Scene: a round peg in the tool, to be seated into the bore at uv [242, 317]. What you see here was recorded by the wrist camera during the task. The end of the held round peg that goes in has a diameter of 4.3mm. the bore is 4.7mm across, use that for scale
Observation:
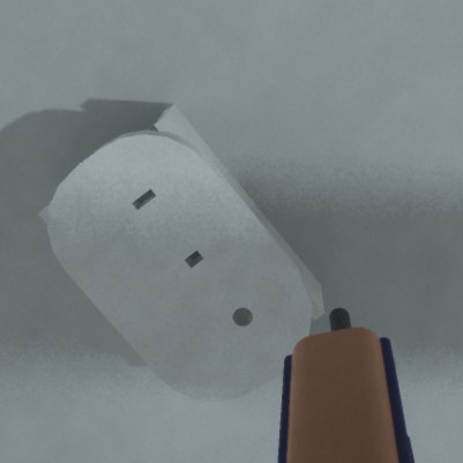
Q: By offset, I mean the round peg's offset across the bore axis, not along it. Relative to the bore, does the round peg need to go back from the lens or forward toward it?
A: Back from the lens, 8 mm.
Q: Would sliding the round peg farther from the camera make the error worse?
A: No
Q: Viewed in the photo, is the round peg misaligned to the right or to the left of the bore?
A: Right
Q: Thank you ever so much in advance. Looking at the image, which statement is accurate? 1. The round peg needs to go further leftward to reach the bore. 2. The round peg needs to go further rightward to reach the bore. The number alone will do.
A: 1
